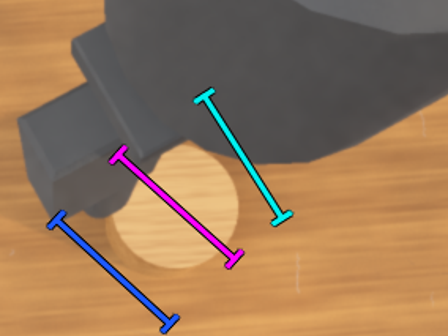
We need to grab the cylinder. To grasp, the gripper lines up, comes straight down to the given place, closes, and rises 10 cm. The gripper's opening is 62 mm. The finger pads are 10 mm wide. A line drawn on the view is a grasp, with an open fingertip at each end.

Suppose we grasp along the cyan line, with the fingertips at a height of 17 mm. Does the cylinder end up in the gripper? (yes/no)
no
